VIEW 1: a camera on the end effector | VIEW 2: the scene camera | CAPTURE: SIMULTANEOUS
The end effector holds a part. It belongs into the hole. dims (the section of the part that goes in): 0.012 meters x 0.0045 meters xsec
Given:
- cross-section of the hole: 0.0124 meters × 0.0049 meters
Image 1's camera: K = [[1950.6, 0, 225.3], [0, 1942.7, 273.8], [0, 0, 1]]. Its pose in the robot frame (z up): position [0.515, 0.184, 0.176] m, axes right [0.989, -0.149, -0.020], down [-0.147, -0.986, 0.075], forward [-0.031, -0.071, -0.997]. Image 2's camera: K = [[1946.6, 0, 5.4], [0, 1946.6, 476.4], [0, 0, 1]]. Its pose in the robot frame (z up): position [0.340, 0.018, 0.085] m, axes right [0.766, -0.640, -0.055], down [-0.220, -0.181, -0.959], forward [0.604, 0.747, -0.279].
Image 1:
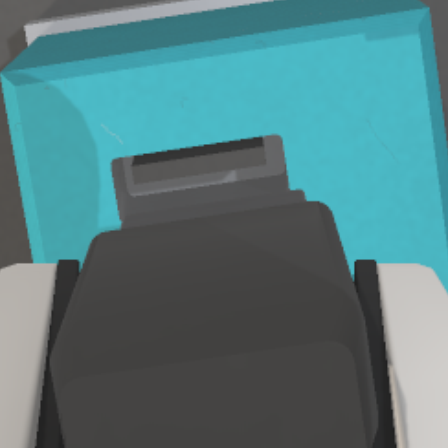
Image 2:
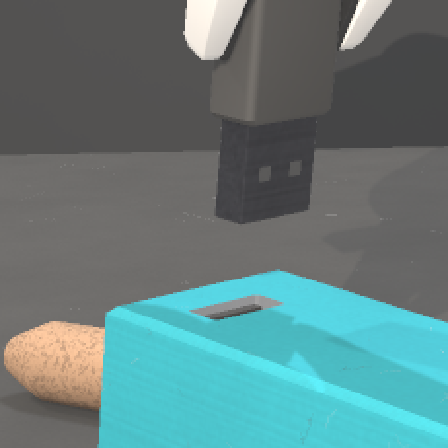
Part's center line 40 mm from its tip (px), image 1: (214, 399)
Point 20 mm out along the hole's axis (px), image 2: (250, 145)
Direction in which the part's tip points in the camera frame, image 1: [0.00, -0.21, 0.98]

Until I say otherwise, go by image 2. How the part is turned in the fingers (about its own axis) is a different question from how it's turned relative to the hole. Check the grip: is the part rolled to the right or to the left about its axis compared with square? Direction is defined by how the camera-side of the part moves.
Right
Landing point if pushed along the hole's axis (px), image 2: (254, 309)
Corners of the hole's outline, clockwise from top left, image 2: (187, 310), (257, 294), (286, 303), (215, 320)

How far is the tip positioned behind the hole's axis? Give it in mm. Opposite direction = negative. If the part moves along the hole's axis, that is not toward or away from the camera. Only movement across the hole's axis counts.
-0.5
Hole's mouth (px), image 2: (237, 307)
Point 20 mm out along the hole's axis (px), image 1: (196, 231)
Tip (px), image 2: (262, 214)
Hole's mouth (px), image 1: (200, 179)
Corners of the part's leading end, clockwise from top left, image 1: (122, 214), (303, 187), (313, 254), (133, 281)
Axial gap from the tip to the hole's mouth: 12.0 mm
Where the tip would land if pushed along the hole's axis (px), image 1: (218, 203)
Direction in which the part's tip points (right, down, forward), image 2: [-0.03, 0.93, 0.38]
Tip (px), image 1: (218, 234)
